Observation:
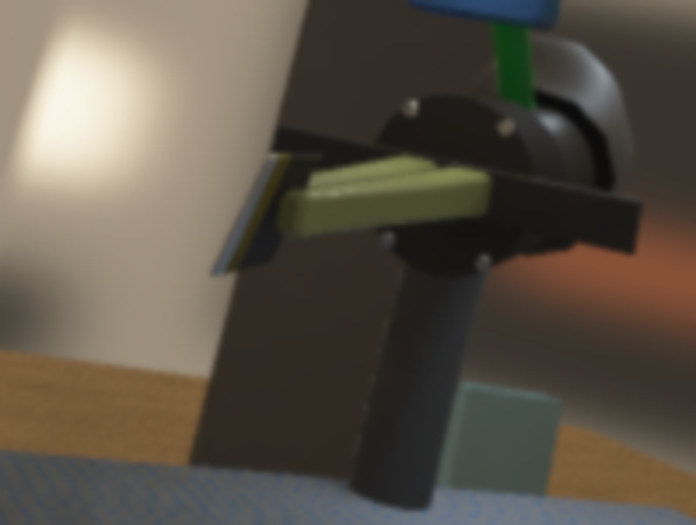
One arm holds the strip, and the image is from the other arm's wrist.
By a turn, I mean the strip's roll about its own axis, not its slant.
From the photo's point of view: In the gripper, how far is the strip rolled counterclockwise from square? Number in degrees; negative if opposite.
-17
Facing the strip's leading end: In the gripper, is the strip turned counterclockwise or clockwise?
Clockwise
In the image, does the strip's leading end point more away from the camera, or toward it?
Toward
